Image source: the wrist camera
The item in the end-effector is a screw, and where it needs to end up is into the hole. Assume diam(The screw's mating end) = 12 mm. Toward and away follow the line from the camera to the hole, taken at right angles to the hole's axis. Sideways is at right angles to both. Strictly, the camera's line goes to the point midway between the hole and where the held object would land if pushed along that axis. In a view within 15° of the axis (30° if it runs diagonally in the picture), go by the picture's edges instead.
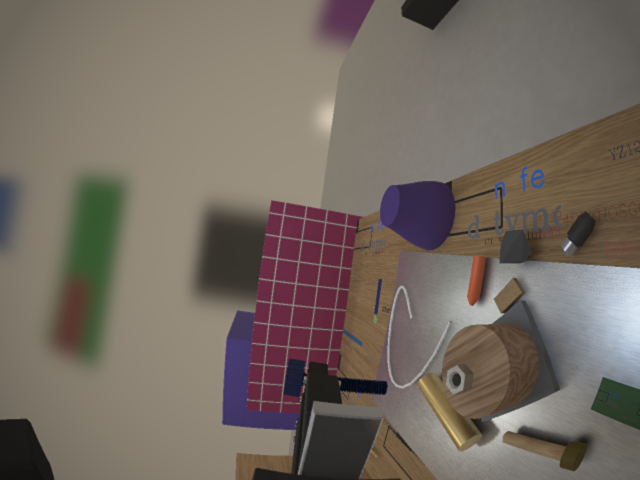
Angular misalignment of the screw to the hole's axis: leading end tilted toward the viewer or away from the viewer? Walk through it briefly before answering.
If it were straight, the screw would be seen about 62° from end-on
It's seen about 72° from end-on
Its back end leans 72 - 62 = 10° away from the viewer, so its leading end points toward the viewer
Final answer: Toward

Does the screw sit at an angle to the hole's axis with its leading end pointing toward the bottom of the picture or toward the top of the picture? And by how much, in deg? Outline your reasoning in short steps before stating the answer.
Leading end at (385, 388)
50 mm back along its center line: (321, 381)
If it were straight, that would be at (322, 389)
The difference has a component of 7.9 px toward the top of the picture
At about 1.31 px/mm, that's 7.9 / 1.31 = 6.0 mm
Its back end leans asin(6.0 / 50) = 7° that way, so its leading end points toward the bottom of the picture
Final answer: 7 degrees down
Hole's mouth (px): (455, 380)
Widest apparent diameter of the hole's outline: 13 px
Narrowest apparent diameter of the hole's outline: 9 px
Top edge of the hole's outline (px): (454, 373)
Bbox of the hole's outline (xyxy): [450, 373, 459, 386]
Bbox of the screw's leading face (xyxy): [383, 380, 387, 395]
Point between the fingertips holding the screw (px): (316, 376)
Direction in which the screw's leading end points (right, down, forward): [0.99, 0.17, 0.01]
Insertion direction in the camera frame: [0.96, 0.15, 0.22]
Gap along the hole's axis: 72.6 mm
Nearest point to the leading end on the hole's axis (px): (385, 388)
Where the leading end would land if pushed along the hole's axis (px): (455, 380)
